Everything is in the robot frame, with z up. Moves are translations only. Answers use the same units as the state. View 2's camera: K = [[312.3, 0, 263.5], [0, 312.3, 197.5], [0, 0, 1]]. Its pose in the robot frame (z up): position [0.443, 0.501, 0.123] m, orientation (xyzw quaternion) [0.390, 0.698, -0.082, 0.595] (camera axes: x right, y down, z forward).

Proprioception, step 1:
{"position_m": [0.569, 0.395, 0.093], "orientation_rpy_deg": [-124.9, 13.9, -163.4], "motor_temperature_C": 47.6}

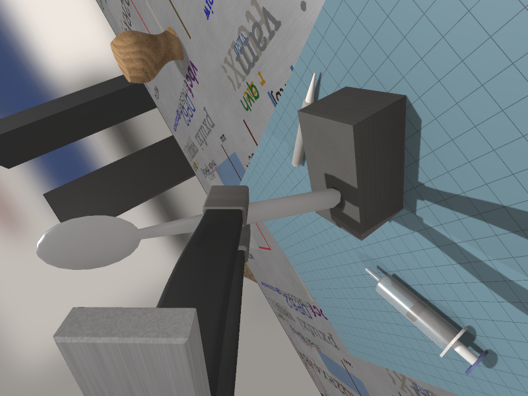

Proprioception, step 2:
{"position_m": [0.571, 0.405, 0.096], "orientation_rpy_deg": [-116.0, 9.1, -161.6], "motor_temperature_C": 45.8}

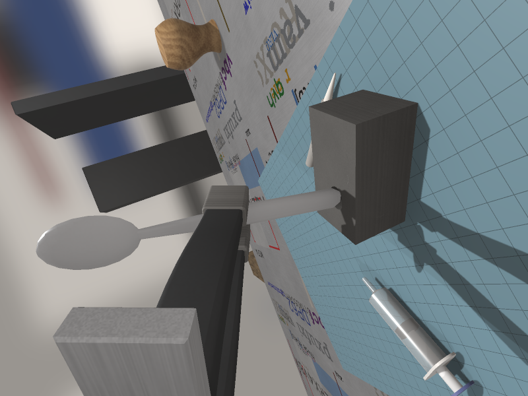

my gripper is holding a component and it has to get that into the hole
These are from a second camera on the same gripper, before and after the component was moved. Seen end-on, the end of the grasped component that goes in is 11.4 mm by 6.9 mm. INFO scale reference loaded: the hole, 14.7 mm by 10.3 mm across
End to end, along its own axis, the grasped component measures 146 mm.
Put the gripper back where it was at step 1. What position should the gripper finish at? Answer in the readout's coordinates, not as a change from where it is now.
[0.569, 0.395, 0.093]
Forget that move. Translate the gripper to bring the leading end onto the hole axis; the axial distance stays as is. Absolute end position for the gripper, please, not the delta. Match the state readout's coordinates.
[0.575, 0.403, 0.096]
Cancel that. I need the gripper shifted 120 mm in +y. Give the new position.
[0.571, 0.525, 0.096]
